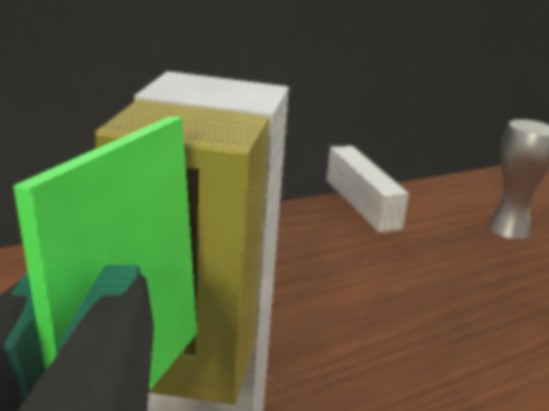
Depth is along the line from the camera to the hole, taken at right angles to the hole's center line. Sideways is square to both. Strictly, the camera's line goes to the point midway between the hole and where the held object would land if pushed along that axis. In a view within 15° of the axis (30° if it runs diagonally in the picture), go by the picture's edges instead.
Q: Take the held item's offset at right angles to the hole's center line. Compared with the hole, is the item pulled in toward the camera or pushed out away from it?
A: Pulled in

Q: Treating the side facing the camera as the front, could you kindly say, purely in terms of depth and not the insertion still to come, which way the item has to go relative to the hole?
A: Toward the back

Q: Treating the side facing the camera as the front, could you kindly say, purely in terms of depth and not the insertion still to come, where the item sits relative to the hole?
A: In front of it

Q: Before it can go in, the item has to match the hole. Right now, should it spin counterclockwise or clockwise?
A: clockwise

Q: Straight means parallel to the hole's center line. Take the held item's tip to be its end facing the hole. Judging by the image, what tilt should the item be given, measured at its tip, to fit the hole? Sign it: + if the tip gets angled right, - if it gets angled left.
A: -10°

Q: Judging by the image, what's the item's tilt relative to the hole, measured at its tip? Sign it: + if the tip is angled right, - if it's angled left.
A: 10°

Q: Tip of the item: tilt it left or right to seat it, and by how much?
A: Left by 10°
